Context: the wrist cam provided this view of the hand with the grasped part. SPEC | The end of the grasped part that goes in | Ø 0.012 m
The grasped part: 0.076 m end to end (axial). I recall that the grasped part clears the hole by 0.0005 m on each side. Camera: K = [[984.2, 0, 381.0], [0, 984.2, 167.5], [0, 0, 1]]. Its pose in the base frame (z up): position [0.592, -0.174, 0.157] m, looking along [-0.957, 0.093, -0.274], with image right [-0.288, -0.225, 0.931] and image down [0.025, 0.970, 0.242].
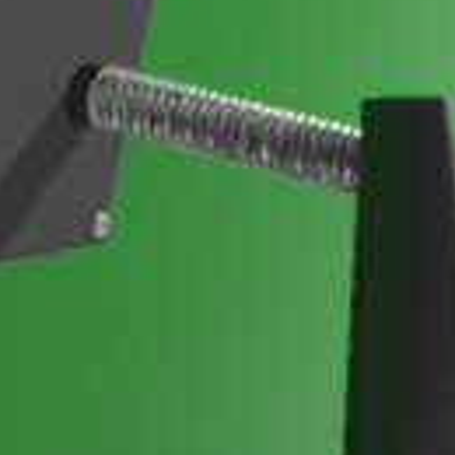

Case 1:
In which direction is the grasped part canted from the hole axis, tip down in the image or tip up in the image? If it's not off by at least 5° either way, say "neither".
neither

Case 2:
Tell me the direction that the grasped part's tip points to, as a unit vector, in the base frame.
[0.00, 0.00, -1.00]

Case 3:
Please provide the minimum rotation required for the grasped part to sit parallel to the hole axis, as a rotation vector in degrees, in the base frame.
[0, 0, 0]

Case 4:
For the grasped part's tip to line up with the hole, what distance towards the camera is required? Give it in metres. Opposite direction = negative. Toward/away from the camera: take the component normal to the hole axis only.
0.0009

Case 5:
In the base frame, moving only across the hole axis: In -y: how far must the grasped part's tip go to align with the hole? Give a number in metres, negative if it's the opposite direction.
-0.0008

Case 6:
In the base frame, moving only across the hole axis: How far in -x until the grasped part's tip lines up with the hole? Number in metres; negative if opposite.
-0.0009

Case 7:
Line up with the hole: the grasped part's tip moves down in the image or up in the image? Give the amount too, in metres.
Down, 0.0009 m
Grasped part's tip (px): (104, 96)
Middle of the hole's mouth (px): (85, 96)
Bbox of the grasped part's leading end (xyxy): [85, 66, 121, 125]
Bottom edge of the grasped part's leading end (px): (96, 125)
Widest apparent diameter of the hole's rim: 68 px
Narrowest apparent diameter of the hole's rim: 39 px
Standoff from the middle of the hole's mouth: 0.0033 m
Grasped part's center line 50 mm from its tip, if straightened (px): (345, 159)
